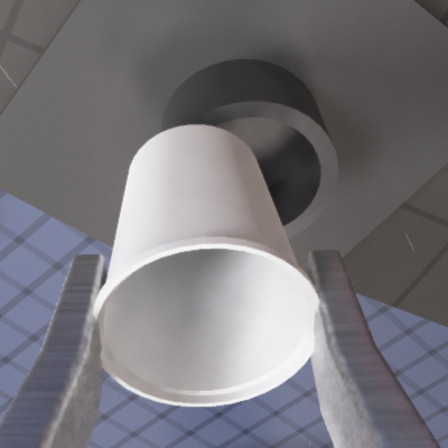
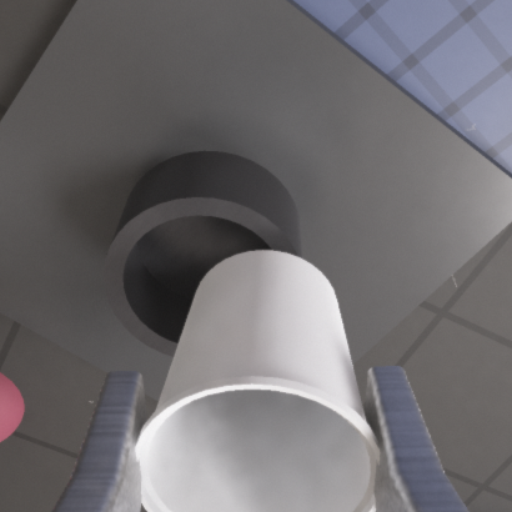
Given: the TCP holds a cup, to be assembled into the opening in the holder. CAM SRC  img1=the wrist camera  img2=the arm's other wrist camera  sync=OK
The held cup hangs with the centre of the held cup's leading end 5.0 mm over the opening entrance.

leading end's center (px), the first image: (194, 180)
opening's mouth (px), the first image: (249, 179)
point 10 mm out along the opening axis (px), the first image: (253, 201)
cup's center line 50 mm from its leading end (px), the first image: (206, 327)
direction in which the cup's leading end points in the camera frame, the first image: [-0.06, -0.50, 0.87]
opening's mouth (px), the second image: (203, 285)
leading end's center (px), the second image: (265, 311)
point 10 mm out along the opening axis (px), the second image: (200, 310)
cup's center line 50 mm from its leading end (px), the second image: (257, 474)
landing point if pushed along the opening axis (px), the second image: (265, 298)
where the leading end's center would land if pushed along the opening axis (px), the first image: (193, 170)

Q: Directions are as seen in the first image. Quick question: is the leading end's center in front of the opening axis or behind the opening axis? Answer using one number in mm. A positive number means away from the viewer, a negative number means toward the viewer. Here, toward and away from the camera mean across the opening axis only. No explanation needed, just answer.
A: -5.5

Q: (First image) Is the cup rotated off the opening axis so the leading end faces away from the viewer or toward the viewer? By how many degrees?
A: 0°

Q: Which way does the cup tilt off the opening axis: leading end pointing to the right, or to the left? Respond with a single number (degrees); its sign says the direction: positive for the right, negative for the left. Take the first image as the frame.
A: -1

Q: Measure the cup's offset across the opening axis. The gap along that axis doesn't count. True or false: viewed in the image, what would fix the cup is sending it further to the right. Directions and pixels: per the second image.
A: False
